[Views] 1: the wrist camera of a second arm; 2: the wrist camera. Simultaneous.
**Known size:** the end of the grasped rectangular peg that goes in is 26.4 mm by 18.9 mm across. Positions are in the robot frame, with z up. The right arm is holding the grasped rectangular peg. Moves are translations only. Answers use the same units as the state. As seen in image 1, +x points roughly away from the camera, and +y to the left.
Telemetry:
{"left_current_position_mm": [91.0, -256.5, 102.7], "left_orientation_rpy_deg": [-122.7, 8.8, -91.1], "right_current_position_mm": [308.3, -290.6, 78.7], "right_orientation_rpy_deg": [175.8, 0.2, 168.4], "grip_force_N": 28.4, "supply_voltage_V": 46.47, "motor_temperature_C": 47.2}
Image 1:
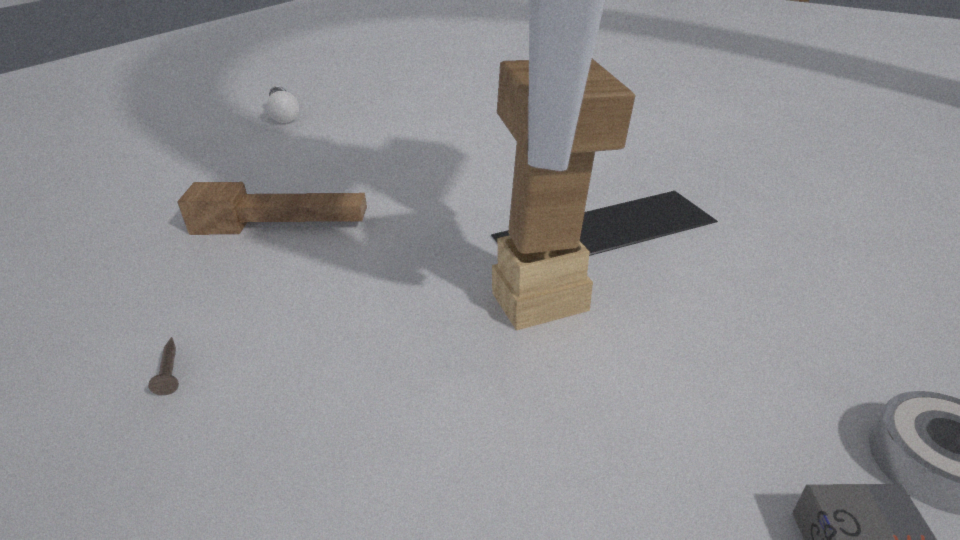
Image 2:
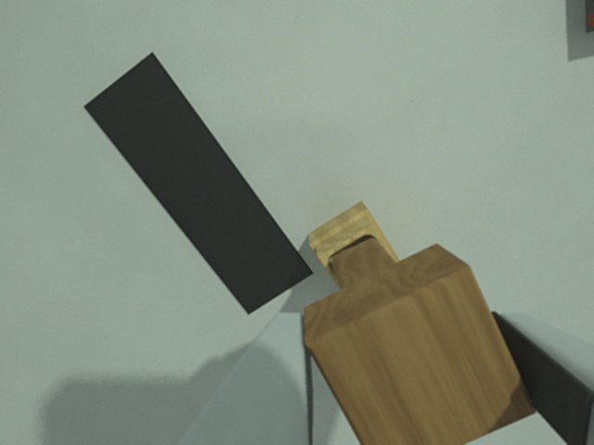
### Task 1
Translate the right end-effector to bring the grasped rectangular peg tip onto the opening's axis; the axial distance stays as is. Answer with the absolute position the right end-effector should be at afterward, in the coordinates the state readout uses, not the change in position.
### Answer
[308.3, -290.6, 78.7]
